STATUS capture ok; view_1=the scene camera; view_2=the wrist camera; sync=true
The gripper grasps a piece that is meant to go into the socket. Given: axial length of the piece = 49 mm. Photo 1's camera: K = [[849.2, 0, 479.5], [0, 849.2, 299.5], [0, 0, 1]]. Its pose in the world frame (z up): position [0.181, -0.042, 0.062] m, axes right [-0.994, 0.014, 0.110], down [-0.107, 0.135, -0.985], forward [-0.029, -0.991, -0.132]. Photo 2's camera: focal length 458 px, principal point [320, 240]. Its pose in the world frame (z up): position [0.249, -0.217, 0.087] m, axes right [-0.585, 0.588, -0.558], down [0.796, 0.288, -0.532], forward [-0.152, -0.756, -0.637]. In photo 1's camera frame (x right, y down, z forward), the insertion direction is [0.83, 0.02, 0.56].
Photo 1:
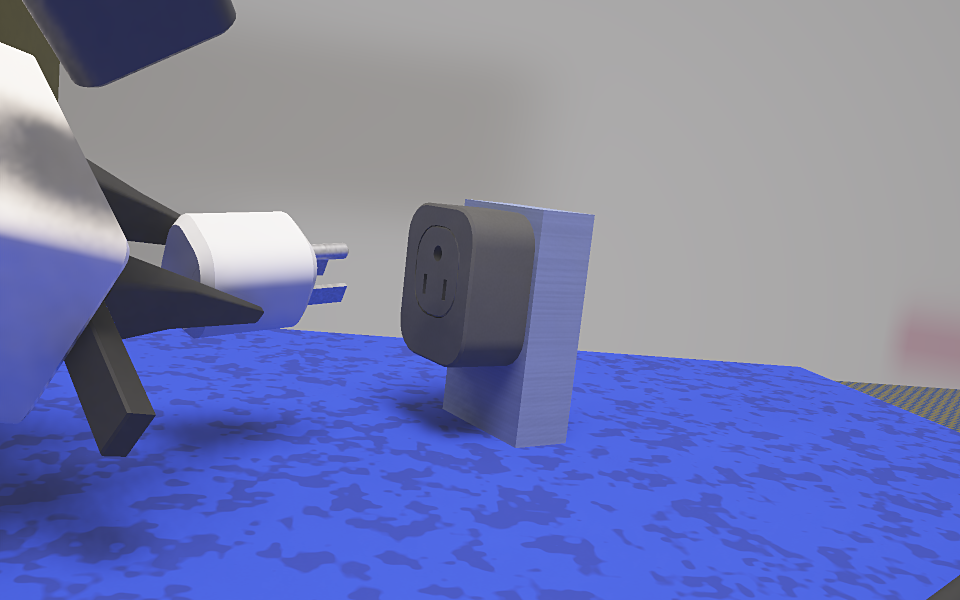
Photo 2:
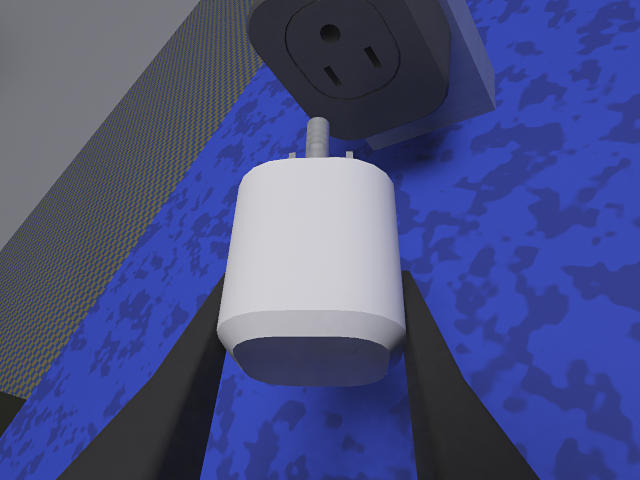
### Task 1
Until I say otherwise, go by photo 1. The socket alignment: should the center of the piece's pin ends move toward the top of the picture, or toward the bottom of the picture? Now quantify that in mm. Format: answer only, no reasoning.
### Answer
0.4 mm down
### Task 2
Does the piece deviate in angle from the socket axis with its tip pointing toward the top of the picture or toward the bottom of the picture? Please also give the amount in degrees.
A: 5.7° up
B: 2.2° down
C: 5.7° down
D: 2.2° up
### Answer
A
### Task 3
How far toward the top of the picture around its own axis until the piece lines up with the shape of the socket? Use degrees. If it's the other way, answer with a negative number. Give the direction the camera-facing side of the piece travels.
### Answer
31.2
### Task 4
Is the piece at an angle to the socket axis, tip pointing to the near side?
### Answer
no
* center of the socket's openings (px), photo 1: [435, 271]
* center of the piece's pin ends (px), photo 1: [339, 265]
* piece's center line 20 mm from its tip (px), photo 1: [279, 270]
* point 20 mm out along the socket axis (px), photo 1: [381, 269]
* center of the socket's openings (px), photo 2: [342, 52]
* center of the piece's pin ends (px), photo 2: [320, 144]
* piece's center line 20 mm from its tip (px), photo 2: [317, 218]
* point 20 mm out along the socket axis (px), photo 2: [329, 103]
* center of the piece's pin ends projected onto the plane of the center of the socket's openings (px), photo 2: [343, 49]
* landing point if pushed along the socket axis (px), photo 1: [437, 270]
